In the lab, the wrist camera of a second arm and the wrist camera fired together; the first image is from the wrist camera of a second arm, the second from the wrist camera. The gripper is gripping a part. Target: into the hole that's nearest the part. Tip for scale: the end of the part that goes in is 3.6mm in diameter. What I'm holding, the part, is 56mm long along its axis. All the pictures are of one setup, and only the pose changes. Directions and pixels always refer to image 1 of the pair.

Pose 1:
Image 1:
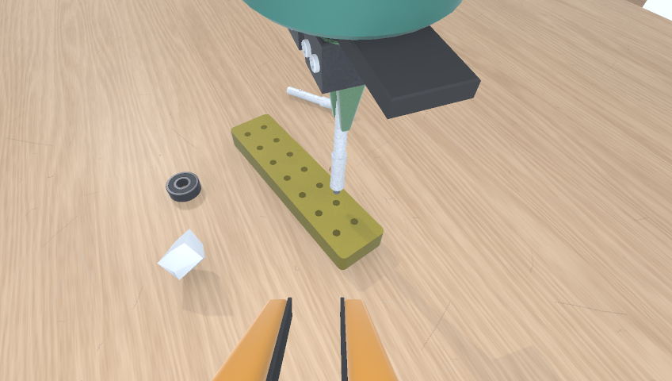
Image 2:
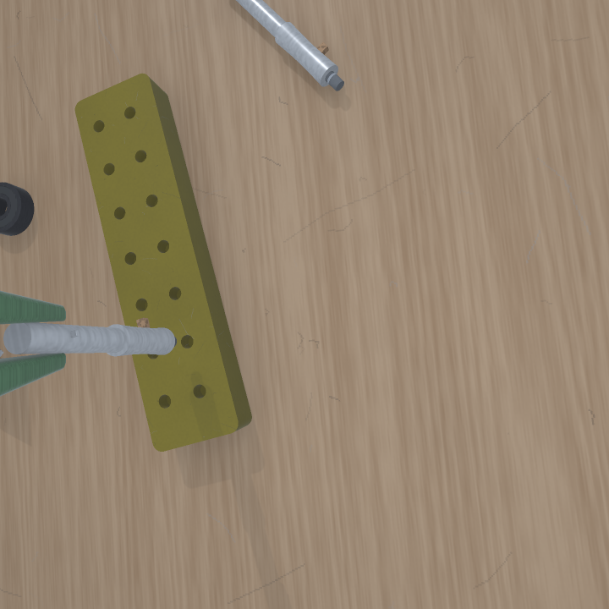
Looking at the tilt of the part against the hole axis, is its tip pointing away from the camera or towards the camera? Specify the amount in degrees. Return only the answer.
Towards, 1°

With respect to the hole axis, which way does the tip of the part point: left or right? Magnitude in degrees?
0°

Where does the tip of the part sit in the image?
(336, 191)

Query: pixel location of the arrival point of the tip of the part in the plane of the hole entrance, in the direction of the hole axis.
(335, 202)

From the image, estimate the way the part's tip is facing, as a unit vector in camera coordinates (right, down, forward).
[-0.05, 0.65, 0.76]

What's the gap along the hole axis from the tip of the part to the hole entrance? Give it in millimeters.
9 mm

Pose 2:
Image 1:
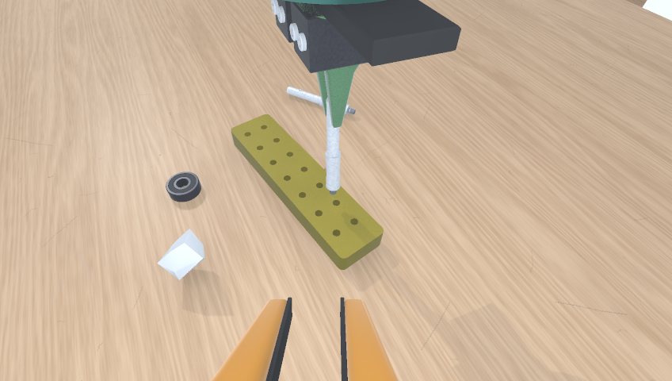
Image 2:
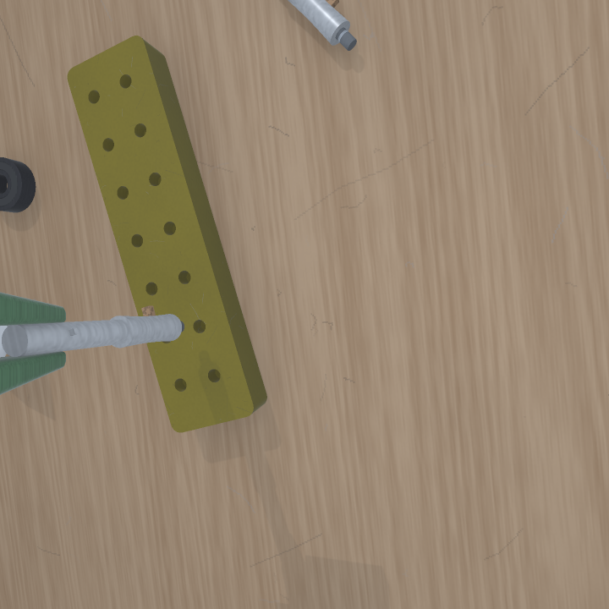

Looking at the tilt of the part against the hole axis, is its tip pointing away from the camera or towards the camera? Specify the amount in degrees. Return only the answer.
Towards, 4°

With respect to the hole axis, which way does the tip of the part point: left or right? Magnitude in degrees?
Right, 2°

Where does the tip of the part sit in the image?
(333, 192)

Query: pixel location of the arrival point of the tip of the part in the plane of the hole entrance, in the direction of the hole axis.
(332, 202)

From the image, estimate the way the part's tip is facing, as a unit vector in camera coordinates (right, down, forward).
[-0.01, 0.69, 0.72]

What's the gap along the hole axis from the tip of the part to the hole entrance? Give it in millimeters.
9 mm

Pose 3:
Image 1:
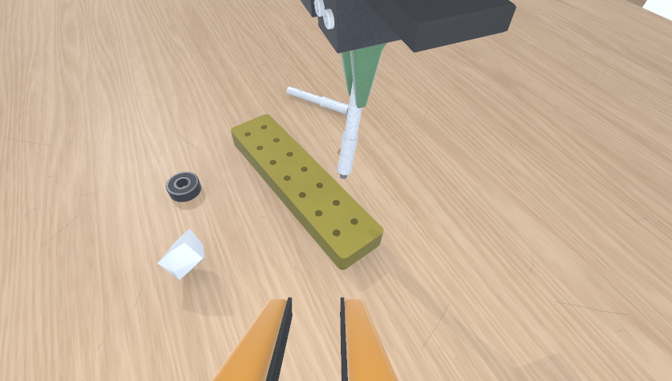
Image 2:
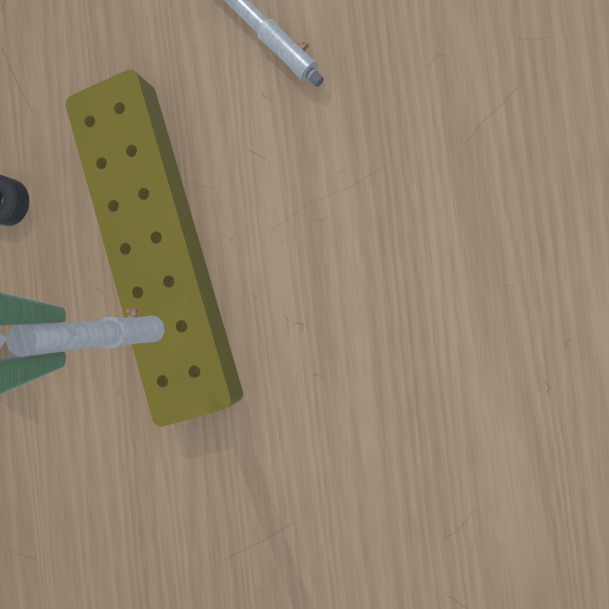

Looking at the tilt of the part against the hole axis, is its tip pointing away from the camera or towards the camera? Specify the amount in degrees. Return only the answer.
Towards, 2°

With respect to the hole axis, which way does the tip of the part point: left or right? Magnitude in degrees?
Left, 4°

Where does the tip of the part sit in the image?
(343, 176)

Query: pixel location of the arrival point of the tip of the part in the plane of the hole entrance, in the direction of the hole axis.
(341, 201)

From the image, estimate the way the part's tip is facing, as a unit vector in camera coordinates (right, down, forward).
[-0.11, 0.66, 0.74]

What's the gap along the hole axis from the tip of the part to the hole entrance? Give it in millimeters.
20 mm
